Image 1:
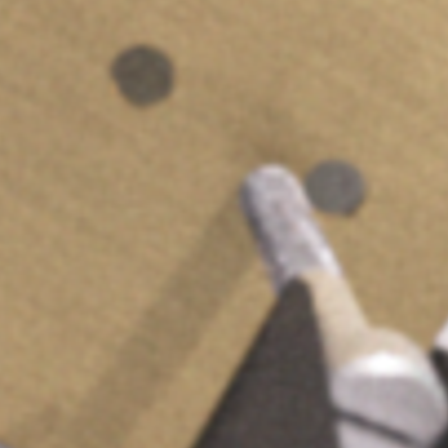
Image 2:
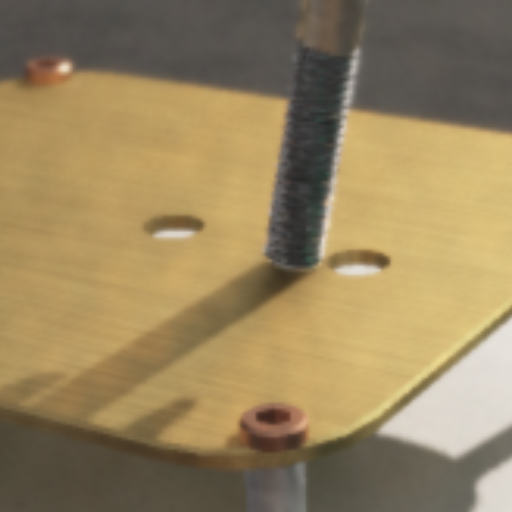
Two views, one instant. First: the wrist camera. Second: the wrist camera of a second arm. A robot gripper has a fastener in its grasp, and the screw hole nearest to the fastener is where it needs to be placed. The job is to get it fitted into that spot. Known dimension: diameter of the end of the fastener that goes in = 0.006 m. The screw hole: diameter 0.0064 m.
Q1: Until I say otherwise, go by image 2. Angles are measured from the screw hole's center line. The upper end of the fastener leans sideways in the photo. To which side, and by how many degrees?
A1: Right, 10°

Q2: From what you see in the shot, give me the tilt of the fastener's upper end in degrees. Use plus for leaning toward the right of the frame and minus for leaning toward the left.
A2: 10°

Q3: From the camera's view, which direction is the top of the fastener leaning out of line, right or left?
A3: Right

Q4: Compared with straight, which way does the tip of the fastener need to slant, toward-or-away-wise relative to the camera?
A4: Toward the camera

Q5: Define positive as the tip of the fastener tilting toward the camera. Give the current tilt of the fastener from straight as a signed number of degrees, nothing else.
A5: -5

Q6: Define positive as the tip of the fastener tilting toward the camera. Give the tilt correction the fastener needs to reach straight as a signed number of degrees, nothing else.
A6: 5

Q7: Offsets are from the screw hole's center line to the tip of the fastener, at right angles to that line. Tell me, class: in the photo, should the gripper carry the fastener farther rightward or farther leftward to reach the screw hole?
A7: It should carry it farther rightward.
